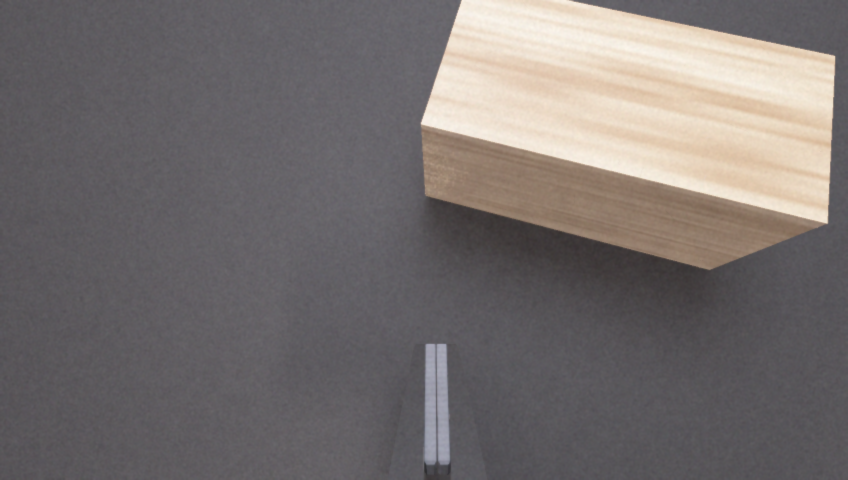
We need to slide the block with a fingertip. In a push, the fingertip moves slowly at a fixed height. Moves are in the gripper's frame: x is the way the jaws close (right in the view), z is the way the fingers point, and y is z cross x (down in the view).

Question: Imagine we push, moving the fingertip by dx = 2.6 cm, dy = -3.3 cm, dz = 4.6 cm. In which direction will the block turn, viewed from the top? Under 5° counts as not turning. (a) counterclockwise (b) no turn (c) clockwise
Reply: c

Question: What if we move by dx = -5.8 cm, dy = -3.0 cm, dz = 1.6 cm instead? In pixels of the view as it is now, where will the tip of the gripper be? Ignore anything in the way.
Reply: (165, 201)
